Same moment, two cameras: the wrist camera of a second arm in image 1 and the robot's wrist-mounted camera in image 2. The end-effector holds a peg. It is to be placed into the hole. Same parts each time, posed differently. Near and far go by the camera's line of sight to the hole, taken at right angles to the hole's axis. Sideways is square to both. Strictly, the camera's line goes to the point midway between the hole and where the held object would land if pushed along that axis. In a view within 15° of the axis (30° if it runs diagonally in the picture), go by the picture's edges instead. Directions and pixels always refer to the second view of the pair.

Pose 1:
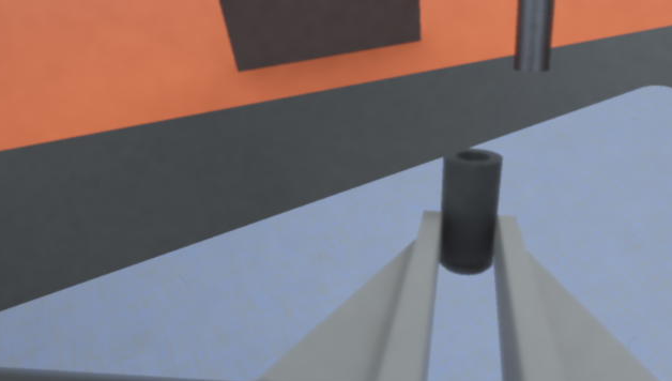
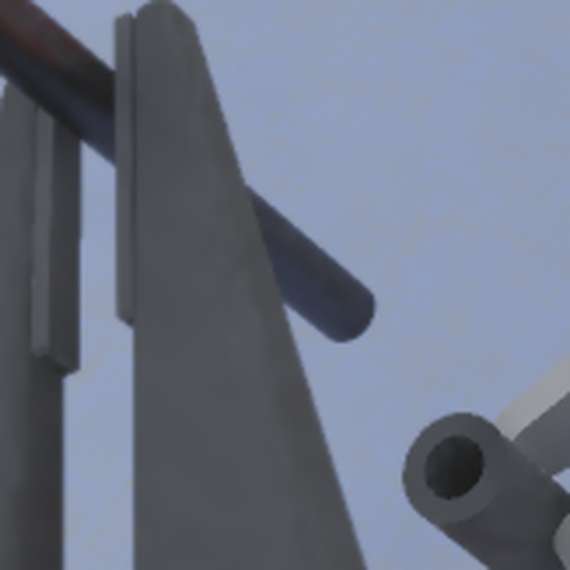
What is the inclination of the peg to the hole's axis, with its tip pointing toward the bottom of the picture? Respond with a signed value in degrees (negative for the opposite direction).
-1
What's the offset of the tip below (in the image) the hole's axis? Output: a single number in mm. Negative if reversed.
-4.7
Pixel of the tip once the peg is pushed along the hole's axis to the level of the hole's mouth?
(432, 387)
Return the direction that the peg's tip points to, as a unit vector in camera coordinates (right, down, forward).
[0.60, 0.54, 0.59]

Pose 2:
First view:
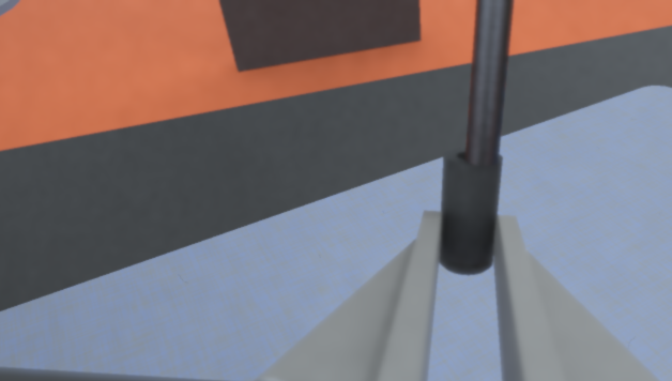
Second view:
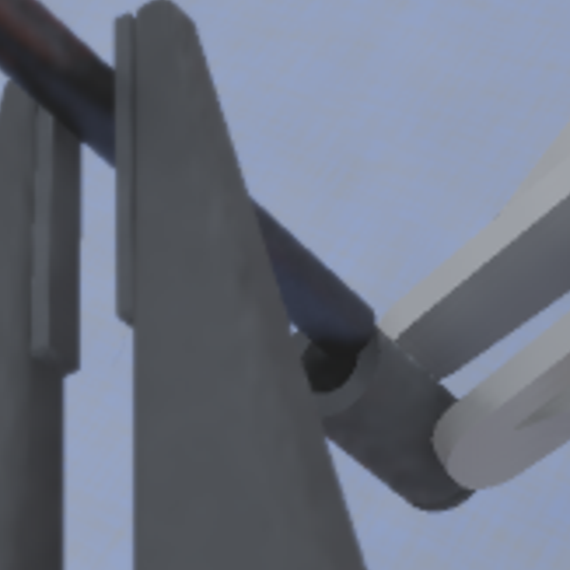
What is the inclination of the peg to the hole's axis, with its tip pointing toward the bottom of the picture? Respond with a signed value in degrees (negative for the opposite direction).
0
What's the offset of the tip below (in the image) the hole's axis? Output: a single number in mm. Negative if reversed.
-3.7
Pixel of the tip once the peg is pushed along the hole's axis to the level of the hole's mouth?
(348, 330)
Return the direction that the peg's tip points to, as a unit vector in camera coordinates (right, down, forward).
[0.59, 0.58, 0.56]

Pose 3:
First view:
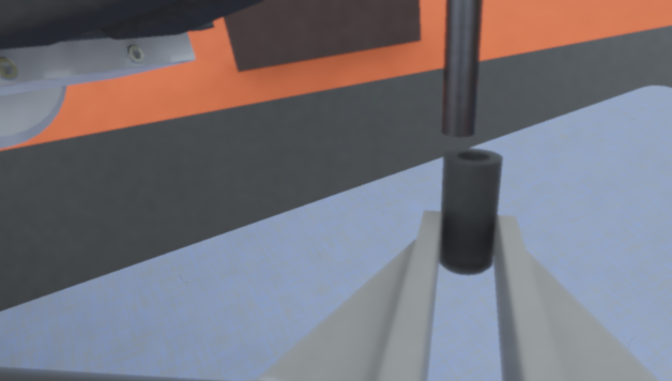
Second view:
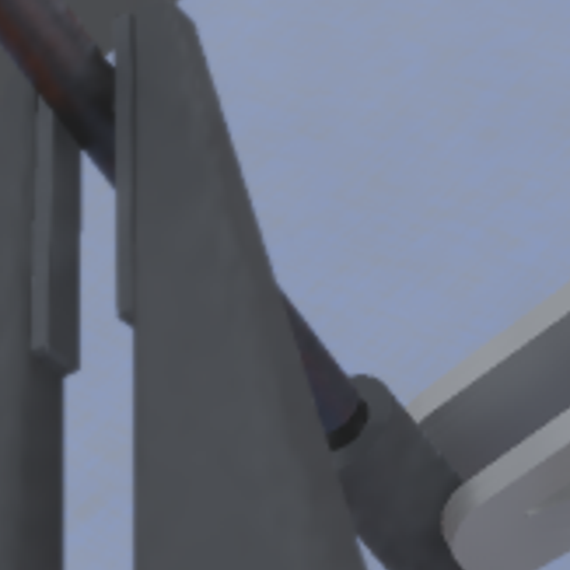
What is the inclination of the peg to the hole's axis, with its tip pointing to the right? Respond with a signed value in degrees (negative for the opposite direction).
-2
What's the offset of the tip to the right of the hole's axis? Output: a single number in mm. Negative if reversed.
0.2
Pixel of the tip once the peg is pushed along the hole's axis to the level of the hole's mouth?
(354, 438)
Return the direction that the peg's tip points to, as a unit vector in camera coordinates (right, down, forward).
[0.55, 0.74, 0.38]

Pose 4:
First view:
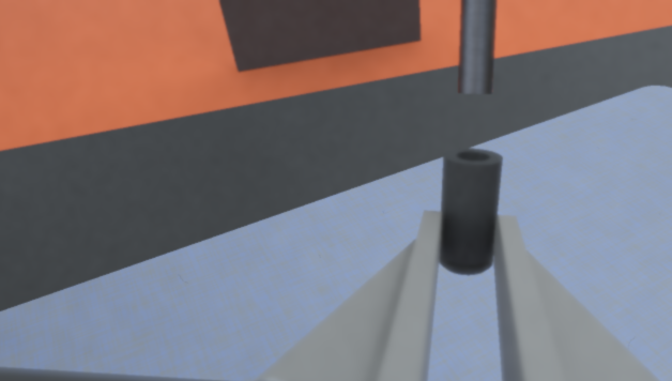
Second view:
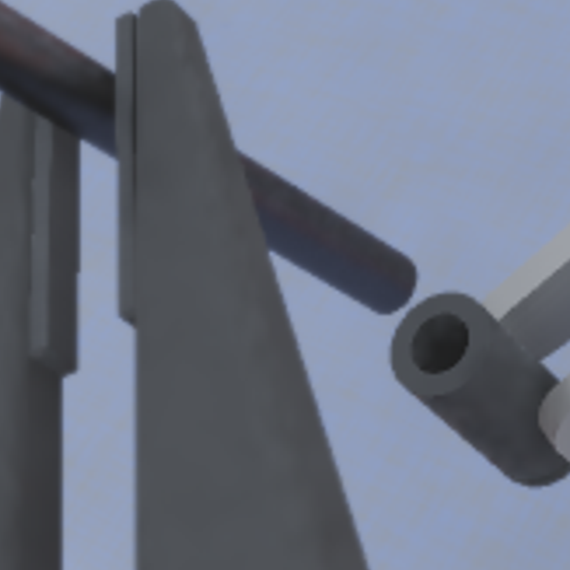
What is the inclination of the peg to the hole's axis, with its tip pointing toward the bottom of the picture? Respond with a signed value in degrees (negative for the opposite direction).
-8
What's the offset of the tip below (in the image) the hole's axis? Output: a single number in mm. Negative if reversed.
-1.0
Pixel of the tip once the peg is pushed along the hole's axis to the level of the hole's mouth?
(450, 339)
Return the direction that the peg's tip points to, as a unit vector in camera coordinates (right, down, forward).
[0.69, 0.46, 0.56]

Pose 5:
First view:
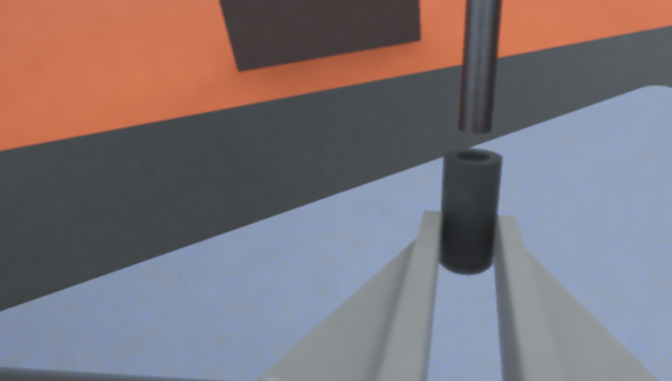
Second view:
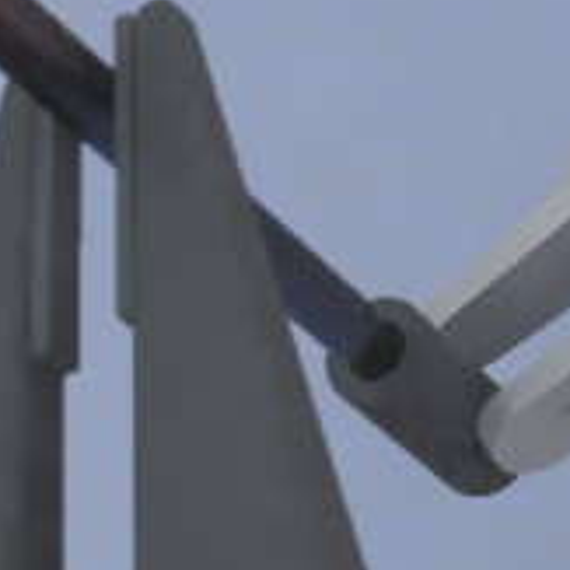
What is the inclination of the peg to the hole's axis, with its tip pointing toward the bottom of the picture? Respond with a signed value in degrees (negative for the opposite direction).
0
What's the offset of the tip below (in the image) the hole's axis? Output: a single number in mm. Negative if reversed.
0.0
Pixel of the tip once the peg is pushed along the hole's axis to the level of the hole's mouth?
(375, 349)
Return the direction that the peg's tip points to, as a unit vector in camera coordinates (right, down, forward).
[0.60, 0.57, 0.56]
